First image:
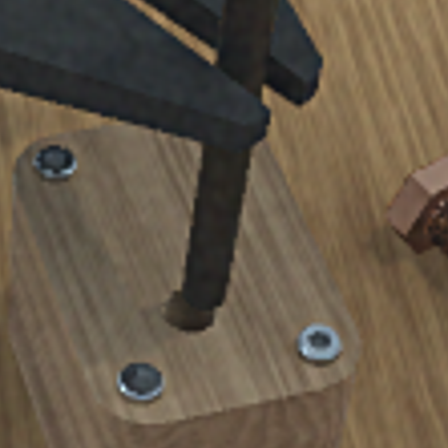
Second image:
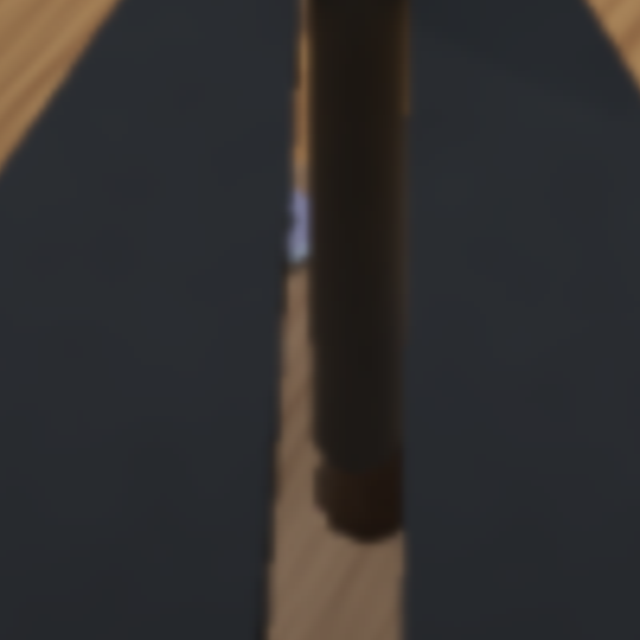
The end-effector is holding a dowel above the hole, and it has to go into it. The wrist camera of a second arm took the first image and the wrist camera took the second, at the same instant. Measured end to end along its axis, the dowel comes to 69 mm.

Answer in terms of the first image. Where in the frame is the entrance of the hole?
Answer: (190, 310)
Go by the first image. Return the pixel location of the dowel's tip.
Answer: (203, 293)
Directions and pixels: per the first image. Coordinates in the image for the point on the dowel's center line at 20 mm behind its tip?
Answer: (221, 184)
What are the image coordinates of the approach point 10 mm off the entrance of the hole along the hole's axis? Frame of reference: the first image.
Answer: (197, 254)
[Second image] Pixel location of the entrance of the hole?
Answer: (370, 481)
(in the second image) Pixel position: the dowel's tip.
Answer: (356, 427)
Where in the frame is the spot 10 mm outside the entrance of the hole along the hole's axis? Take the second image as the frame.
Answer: (363, 375)
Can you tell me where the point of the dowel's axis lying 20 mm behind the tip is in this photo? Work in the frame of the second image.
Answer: (357, 185)
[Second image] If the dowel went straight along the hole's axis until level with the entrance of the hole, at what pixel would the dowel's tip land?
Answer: (359, 462)
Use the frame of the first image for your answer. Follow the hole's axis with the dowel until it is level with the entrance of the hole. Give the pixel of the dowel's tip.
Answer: (201, 311)
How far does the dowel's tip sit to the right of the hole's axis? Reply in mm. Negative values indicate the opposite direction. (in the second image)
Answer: -1
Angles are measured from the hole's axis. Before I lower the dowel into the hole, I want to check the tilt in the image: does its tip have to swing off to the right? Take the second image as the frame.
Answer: Yes
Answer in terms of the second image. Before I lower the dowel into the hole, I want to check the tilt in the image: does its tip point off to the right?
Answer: No
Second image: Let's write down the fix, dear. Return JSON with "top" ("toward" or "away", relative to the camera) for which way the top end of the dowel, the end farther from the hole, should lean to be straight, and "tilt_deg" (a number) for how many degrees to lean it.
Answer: {"top": "toward", "tilt_deg": 2.6}
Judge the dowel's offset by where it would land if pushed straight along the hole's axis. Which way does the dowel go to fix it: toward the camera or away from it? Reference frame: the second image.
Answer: Toward the camera, 1 mm.
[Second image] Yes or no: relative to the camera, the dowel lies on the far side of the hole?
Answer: Yes
